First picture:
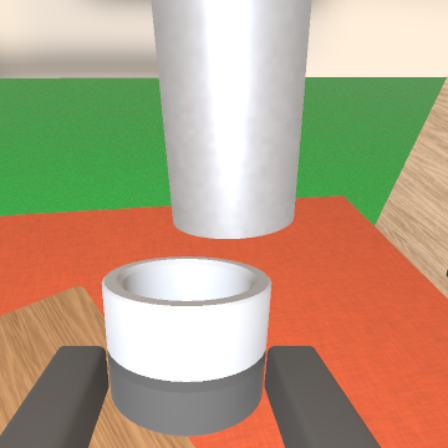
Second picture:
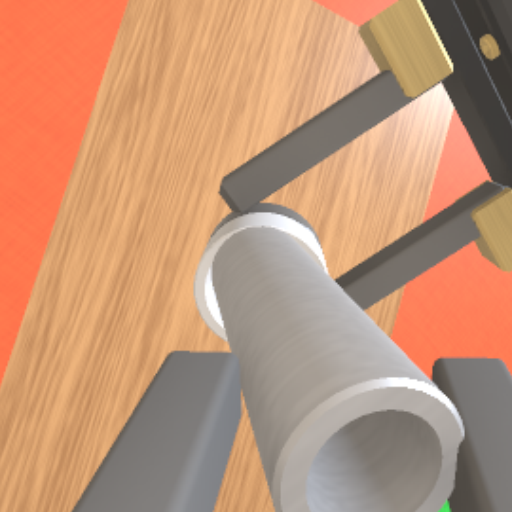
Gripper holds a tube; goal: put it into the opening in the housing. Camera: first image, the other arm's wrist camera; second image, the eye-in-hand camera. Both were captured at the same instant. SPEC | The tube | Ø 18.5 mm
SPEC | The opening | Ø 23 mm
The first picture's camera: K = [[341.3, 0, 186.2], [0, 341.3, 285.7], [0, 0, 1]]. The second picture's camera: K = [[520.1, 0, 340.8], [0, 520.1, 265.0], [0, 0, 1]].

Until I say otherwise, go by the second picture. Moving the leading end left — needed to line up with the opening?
no
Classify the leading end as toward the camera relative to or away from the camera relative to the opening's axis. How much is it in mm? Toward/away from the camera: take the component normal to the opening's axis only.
toward, 8.4 mm
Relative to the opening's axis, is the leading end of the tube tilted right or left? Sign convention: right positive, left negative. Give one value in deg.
-11.3
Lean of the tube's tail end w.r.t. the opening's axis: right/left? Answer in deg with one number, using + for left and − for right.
-11.3
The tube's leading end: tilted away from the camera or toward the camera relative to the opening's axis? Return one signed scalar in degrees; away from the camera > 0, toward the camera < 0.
+3.7
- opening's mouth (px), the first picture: (186, 275)
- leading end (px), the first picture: (232, 216)
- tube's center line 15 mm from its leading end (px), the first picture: (230, 108)
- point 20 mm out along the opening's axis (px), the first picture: (186, 156)
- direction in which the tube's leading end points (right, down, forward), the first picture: [0.08, 0.87, 0.50]
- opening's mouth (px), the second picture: (262, 291)
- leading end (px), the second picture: (259, 272)
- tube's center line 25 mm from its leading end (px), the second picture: (288, 321)
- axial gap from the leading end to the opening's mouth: 11.1 mm
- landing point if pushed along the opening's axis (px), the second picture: (261, 254)
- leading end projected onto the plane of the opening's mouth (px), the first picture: (229, 284)
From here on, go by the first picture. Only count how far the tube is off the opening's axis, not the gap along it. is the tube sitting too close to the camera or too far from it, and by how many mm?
too close to the camera, 4.2 mm
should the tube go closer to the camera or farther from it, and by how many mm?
farther from the camera, 4.2 mm
